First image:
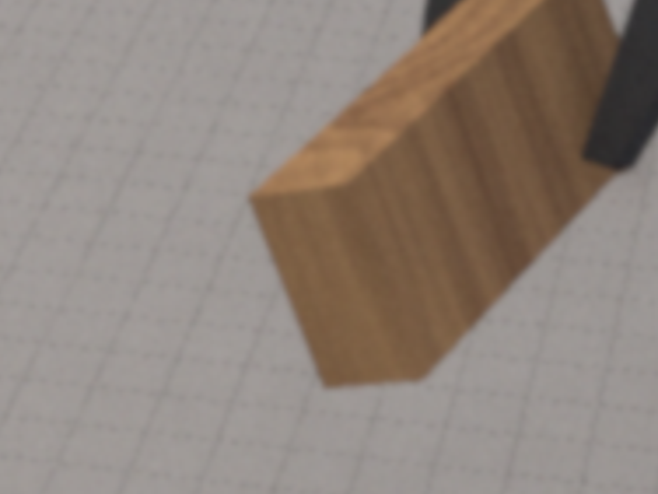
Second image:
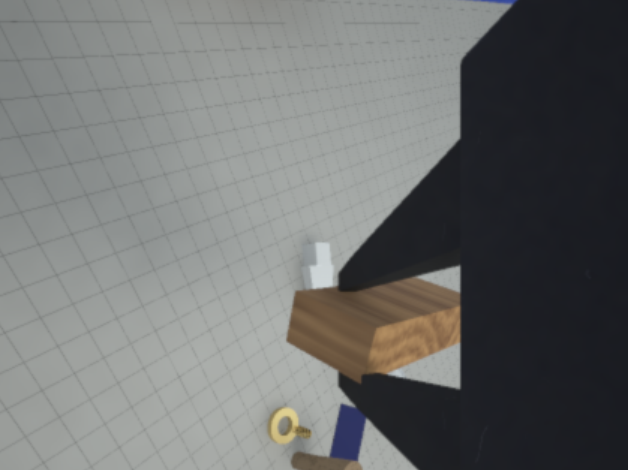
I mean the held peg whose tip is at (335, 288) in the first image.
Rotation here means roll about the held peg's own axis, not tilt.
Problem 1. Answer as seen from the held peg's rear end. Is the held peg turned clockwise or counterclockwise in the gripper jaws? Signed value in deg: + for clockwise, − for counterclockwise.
22.7
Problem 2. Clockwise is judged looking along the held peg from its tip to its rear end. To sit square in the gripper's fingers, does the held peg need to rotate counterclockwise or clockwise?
clockwise
